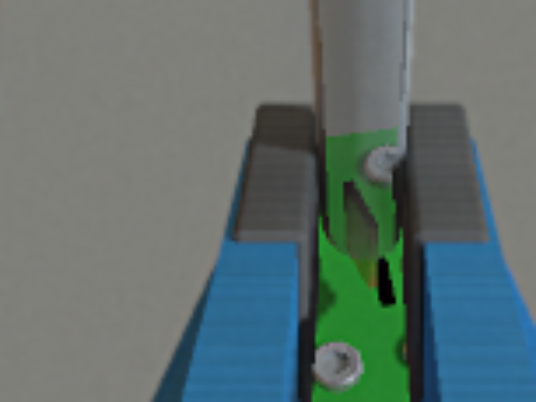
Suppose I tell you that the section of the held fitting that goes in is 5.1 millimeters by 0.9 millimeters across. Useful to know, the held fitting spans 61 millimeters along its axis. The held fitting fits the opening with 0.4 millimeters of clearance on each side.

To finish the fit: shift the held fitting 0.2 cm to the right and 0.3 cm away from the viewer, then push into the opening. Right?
No. Tilt the held fitting's tail end 10.2 degrees away from the viewer, pivoting on its tip. Roll it 17.4 degrees clockwise, as seen from its tail end. Then make that move, and push it straight in.
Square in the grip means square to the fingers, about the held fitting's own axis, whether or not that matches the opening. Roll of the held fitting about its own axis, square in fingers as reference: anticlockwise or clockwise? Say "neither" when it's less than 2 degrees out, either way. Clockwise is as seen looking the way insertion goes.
Anticlockwise
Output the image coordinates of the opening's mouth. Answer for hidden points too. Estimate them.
(383, 281)
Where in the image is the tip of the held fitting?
(360, 266)
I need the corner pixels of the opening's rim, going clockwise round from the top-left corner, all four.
(370, 259), (386, 256), (397, 305), (380, 307)
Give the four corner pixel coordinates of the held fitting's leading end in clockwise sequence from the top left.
(344, 246), (352, 242), (377, 286), (368, 290)
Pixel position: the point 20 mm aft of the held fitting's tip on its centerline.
(360, 172)
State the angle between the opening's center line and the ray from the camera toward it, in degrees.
33.0 degrees
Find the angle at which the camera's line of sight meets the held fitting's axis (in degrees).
23.3 degrees
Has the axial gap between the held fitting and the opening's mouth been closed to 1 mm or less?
No
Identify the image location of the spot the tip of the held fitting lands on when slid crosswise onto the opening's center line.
(383, 241)
